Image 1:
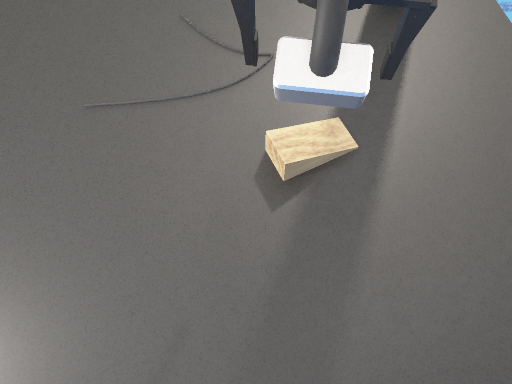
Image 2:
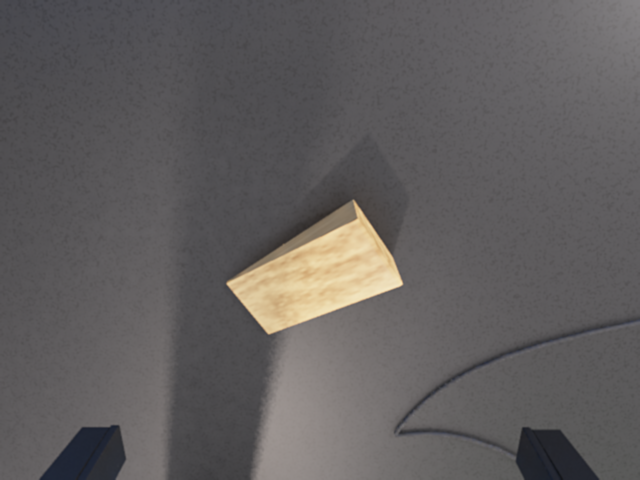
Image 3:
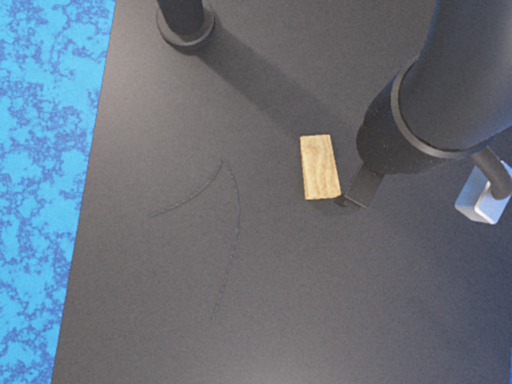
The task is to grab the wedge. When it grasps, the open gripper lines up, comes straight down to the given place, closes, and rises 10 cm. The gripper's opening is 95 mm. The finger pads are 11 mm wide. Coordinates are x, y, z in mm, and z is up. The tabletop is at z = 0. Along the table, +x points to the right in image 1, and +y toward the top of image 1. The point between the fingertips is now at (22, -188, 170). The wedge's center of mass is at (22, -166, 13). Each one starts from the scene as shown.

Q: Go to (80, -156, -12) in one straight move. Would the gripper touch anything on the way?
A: Yes

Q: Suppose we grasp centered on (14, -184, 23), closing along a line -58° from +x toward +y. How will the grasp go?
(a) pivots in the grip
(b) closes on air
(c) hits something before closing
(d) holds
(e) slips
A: d

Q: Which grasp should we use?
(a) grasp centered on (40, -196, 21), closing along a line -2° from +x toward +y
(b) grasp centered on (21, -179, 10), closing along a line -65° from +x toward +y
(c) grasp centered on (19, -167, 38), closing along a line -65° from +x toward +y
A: (b)

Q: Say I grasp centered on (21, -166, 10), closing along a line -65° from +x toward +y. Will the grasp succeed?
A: Yes.

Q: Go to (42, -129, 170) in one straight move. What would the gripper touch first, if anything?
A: Nothing

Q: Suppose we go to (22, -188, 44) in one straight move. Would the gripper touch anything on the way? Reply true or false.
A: false
